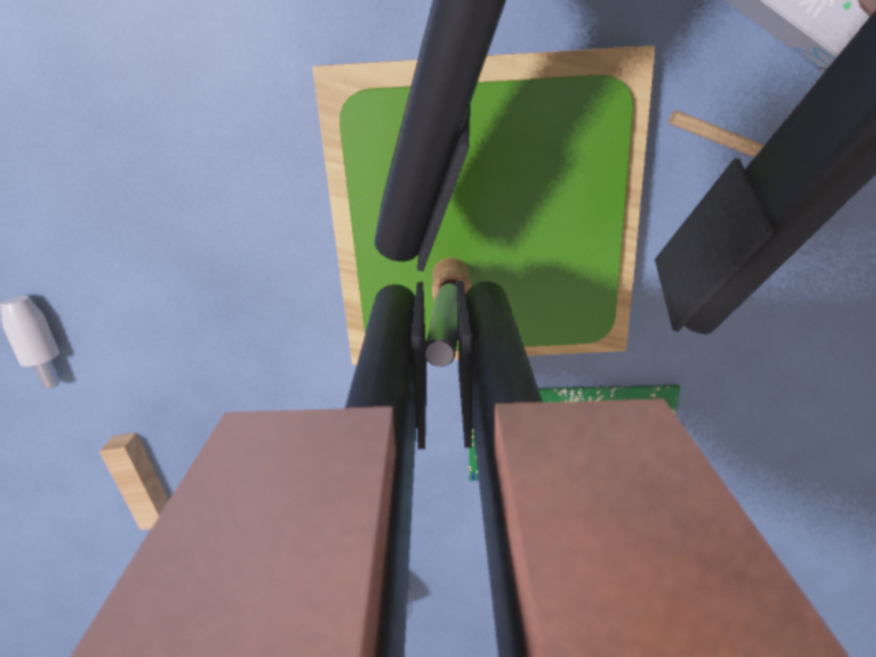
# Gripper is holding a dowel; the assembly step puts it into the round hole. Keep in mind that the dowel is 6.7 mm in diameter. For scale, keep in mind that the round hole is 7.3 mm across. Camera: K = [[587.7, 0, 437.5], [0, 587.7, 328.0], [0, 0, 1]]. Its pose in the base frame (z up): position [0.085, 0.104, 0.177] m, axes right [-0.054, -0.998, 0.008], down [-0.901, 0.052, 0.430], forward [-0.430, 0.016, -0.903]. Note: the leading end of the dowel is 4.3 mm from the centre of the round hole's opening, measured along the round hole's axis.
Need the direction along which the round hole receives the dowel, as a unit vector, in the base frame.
[0.00, 0.00, -1.00]
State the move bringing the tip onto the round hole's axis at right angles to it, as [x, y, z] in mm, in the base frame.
[-0.8, -0.7, 0.0]
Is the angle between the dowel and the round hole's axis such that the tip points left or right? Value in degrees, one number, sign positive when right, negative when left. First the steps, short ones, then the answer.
Tip at [449, 295]
30 mm back along its center line: [440, 349]
If it were straight, that would be at [453, 350]
The difference has a component of 13.2 px left
At about 4.8 px/mm, that's 13.2 / 4.8 = 2.8 mm
Its back end leans asin(2.8 / 30) = 5° that way, so its tip points right
=> 5
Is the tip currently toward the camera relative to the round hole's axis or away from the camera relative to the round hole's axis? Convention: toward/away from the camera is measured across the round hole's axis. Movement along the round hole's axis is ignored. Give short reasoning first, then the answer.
Tip at [449, 295], round hole at [452, 292]
Gap along the axis ≈ 4.3 mm
Pushed straight in, it lands at [449, 289]
Its miss has a component of 3.0 px toward the camera
Scale that way ≈ 3.56 px/mm
Offset = 3.0 / 3.56 = 0.8 mm
=> Toward
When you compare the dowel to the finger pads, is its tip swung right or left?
Right
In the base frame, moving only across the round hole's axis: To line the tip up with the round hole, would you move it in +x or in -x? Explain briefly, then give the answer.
Move right ≈ 0.6 mm, along [0.02, -1.00, 0.00]
Move away from the camera ≈ 0.8 mm, along [-1.00, -0.02, 0.00]
x: 0.6 × 0.02 + 0.8 × -1.0 = -0.8 mm
=> -x
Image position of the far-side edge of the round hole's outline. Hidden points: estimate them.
[452, 304]
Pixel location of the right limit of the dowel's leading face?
[460, 295]
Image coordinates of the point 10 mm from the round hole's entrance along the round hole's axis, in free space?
[453, 307]
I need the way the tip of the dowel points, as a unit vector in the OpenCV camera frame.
[0.08, -0.43, 0.90]
